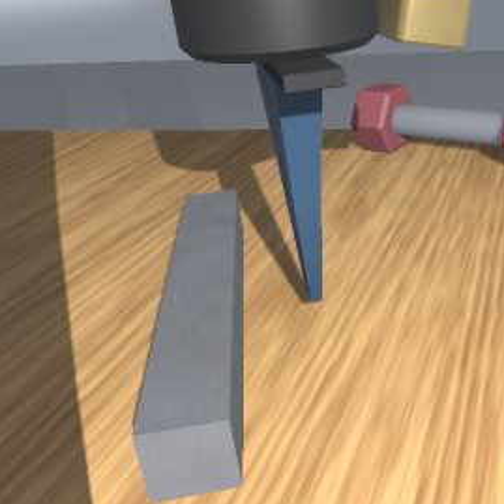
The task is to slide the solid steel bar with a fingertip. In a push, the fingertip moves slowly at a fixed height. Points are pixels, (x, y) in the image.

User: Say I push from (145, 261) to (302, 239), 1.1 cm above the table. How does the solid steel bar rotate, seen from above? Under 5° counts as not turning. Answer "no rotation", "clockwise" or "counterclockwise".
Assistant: clockwise
